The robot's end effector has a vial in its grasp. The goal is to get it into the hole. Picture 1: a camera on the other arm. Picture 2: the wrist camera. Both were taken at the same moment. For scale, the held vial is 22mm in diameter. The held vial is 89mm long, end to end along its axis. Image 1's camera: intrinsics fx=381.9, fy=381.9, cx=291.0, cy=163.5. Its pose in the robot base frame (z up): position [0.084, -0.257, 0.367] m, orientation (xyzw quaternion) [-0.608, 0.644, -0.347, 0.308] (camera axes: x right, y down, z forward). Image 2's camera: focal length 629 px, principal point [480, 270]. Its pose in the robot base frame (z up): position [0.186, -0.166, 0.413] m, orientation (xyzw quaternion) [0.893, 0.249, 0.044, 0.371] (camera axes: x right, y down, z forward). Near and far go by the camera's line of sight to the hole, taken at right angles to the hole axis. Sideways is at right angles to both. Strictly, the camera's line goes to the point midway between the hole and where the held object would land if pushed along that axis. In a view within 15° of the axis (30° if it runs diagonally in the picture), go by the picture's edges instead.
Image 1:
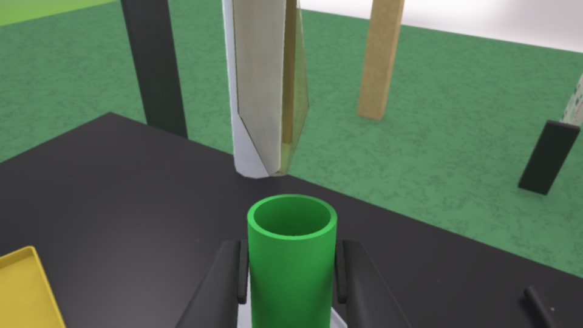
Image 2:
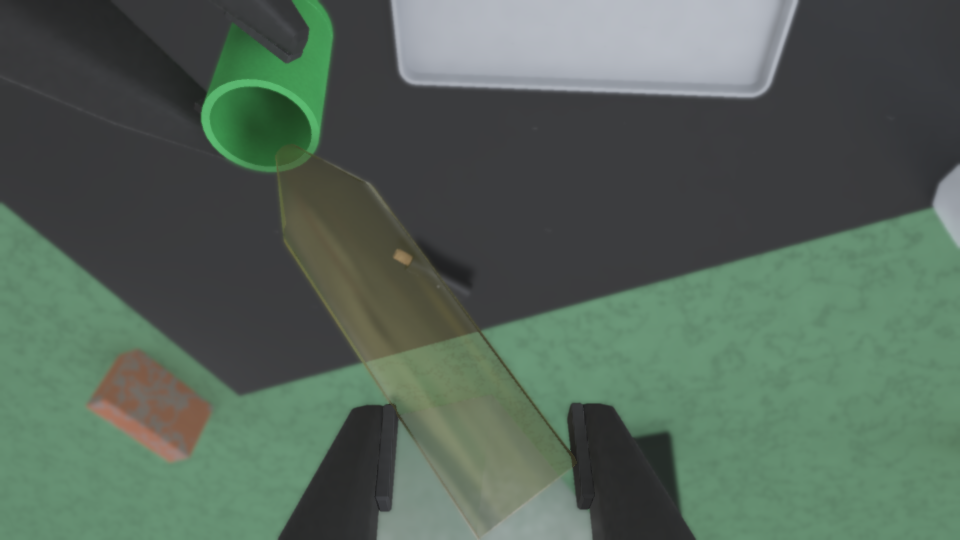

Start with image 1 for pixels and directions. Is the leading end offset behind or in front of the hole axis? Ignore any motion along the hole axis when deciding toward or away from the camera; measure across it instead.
Behind
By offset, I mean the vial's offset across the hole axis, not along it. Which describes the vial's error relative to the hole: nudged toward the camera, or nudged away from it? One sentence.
It's nudged away from the camera.
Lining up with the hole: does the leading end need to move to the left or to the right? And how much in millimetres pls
Right, 4.2 mm
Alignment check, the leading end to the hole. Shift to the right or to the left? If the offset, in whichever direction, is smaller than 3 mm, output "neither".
Right
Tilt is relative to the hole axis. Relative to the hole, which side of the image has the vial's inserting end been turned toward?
Right
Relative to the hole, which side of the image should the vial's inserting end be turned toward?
Left
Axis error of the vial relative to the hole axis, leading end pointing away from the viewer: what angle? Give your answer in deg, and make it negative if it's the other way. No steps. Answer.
-34
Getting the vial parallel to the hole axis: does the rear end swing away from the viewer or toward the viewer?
Toward
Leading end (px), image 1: [278, 174]
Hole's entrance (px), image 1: [292, 214]
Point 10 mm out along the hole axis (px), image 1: [292, 183]
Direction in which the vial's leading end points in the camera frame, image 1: [0.08, 0.98, -0.20]
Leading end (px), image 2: [287, 153]
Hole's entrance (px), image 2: [261, 128]
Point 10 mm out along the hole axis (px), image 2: [255, 156]
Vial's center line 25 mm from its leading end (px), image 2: [344, 235]
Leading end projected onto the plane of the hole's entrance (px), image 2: [292, 125]
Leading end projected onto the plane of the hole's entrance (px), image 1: [278, 205]
